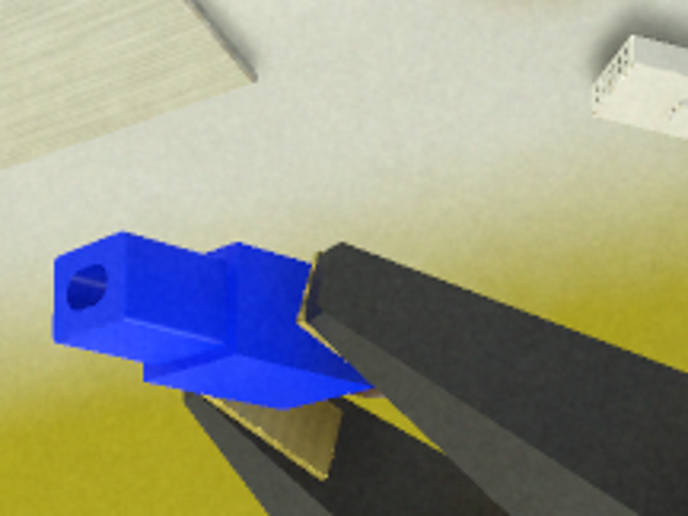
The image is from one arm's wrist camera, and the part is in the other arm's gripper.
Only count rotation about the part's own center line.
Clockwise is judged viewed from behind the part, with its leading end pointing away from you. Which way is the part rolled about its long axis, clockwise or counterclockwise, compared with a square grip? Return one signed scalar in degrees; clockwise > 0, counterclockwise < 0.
-13
